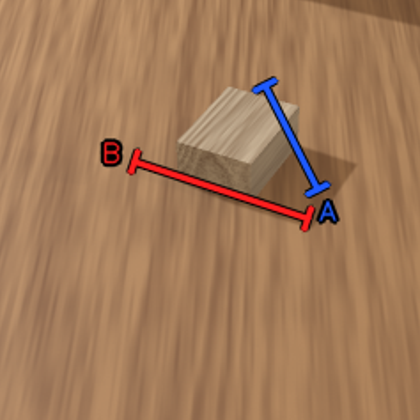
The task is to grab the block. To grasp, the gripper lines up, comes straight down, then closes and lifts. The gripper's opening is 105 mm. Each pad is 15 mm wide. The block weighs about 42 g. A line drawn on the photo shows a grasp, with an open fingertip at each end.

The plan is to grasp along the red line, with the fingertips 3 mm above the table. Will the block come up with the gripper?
Yes.
